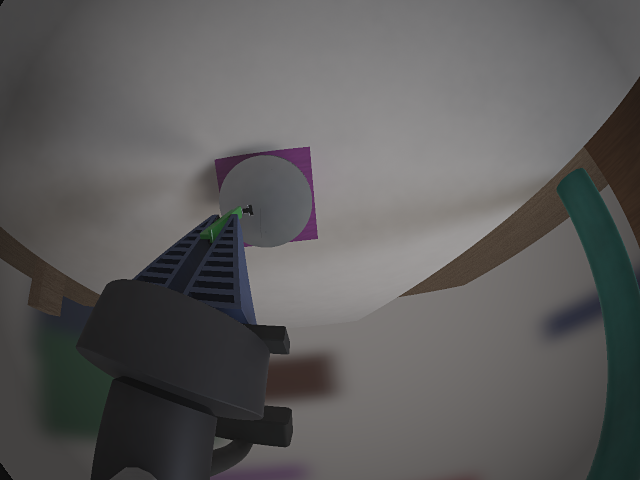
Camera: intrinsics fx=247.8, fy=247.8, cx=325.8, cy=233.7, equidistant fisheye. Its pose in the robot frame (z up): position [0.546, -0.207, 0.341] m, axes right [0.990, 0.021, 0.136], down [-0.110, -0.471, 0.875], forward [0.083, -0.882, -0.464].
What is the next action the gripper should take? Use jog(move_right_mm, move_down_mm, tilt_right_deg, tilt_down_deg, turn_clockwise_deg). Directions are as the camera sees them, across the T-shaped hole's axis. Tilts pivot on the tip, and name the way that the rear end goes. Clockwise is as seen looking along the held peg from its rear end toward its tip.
jog(2.6, 4.9, 7, 0, -4)
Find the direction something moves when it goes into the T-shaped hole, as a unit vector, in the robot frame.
[0.00, -0.66, -0.75]
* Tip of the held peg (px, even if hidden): (236, 211)
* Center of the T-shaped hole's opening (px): (247, 210)
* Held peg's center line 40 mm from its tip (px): (210, 233)
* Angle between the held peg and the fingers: 20°
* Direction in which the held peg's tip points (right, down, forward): [0.00, -0.35, 0.94]
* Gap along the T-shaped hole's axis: 21 mm
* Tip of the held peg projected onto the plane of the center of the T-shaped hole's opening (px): (243, 204)
